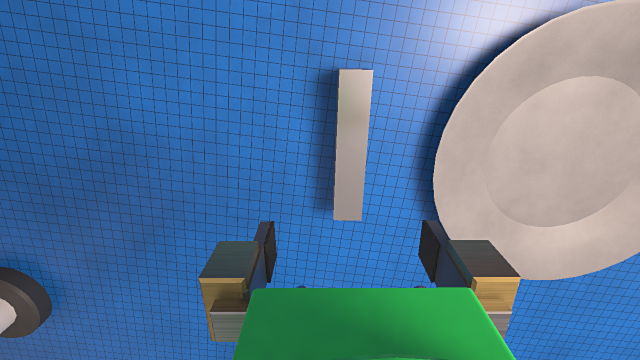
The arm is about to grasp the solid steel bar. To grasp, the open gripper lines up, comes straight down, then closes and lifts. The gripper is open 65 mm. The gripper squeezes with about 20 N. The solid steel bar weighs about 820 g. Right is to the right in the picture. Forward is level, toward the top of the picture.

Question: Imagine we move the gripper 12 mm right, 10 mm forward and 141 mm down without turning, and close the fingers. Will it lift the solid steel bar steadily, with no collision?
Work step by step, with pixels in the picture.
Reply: Open fingertips: (312, 138) and (388, 137)
Their height above the table: 18 mm
Way in: clear.
The fingers overlap it by 13 mm from their tips.
Width at the pads: 25 mm
Once gripped, the pads press on it head-on.
Weight: about 820 g
Center of mass: (349, 147), 9 mm horizontally from the middle of where it's gripped
The pads can hold that.
Answer: Yes

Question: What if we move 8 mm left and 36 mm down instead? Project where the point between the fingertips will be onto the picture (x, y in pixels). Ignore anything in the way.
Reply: (328, 202)

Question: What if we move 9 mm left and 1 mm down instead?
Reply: (326, 237)

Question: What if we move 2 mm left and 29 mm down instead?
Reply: (340, 208)

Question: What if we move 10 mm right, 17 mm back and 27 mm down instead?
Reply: (361, 237)
